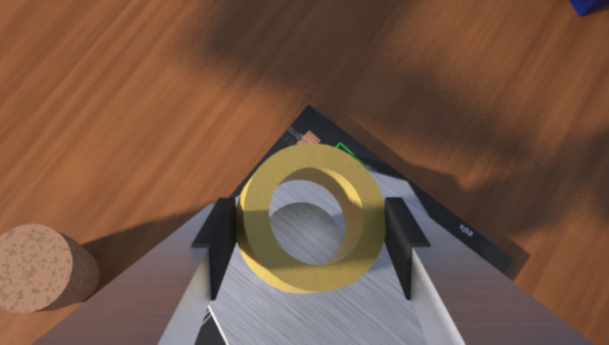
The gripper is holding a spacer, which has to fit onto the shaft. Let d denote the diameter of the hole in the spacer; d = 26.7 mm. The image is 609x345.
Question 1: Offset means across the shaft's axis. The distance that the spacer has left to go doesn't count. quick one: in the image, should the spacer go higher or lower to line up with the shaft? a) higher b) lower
b
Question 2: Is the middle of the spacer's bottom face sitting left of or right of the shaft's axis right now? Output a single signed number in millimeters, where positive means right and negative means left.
-0.1
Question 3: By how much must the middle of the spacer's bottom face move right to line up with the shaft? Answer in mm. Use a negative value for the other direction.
0.1
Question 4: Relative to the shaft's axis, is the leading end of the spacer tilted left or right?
left
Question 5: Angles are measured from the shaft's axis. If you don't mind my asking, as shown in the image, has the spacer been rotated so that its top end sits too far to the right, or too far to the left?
Its top end sits 14° too far to the right.
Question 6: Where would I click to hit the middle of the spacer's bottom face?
(302, 223)
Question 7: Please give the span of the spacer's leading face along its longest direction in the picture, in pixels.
137
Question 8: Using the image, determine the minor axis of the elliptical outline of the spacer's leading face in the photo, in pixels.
129
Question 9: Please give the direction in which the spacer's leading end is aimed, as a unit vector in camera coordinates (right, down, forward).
[-0.28, 0.25, 0.93]
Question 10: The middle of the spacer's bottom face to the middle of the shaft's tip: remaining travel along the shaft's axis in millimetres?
Can't tell exactly when looking along the axis: roughly 10 to 28 mm. A side view would help.
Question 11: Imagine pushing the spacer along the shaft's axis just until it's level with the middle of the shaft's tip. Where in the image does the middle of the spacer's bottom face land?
(300, 231)
